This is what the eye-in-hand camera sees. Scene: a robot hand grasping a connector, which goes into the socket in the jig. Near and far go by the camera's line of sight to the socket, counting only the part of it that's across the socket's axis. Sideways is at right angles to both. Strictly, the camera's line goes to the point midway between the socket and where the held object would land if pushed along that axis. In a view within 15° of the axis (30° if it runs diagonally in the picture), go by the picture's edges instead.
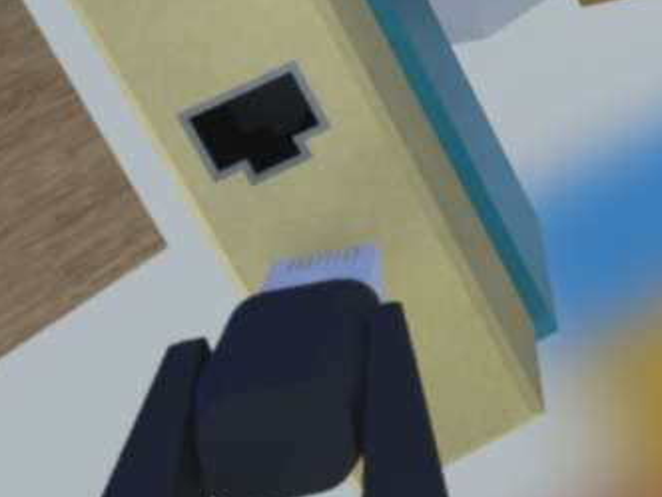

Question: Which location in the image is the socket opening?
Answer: (255, 121)
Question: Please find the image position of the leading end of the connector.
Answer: (331, 277)
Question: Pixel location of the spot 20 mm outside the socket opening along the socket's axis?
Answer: (218, 177)
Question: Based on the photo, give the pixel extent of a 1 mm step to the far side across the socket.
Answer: 8.7
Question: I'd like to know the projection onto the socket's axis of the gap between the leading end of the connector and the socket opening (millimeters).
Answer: 2.8
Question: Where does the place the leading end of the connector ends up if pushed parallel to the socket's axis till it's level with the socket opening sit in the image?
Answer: (334, 267)
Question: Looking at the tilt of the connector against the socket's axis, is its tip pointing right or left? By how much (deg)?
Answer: 0.6° right
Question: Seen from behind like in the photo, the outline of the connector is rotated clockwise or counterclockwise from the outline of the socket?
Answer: clockwise
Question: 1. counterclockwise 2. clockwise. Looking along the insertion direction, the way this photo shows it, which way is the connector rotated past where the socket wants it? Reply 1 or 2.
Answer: 2
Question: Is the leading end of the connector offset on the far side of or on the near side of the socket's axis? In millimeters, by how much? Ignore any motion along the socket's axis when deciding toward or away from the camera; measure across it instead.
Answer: 13.6 mm to the far side
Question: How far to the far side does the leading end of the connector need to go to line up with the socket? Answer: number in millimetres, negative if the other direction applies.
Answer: -13.6
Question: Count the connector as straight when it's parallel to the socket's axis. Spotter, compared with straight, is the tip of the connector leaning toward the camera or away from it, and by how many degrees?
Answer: Toward the camera, 2.2°
